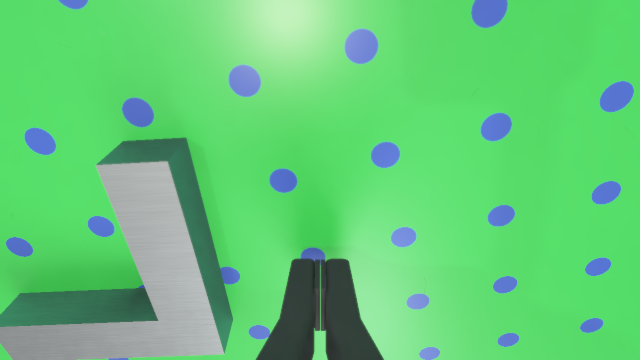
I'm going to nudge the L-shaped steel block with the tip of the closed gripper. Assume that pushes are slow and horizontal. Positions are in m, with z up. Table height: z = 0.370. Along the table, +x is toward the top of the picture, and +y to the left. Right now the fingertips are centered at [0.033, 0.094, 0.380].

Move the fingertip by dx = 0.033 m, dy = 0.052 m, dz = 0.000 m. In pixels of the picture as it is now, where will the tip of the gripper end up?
[160, 205]

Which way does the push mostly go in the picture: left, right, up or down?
left

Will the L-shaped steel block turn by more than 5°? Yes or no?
Yes

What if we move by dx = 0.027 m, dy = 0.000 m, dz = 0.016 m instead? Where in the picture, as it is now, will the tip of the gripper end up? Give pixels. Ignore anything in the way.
[320, 251]
